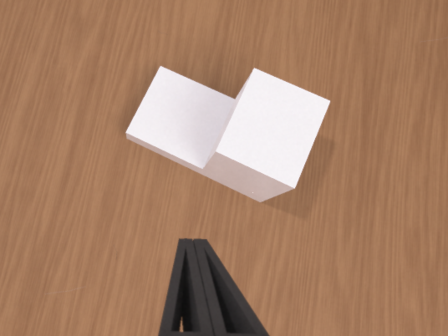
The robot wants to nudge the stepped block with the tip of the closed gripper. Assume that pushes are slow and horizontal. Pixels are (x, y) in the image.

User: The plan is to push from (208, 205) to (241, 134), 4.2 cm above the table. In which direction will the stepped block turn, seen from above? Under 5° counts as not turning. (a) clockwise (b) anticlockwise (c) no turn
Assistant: c
